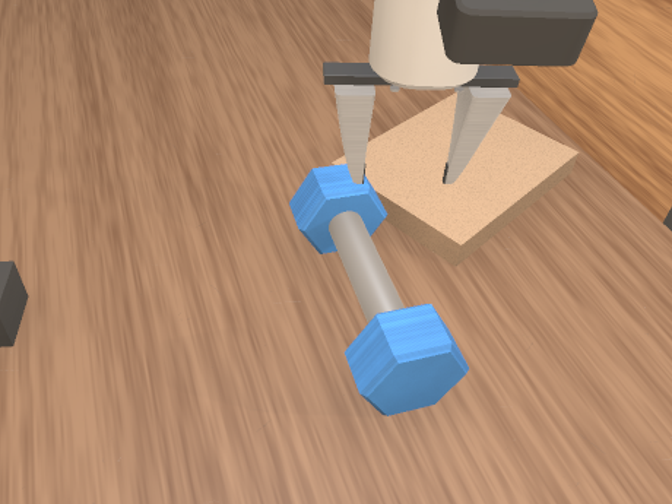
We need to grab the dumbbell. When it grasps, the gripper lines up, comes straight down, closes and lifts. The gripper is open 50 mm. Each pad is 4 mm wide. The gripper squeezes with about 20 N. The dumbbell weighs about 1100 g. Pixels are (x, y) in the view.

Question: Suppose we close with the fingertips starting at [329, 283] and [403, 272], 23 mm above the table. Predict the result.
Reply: It's held firmly, and lifts cleanly.
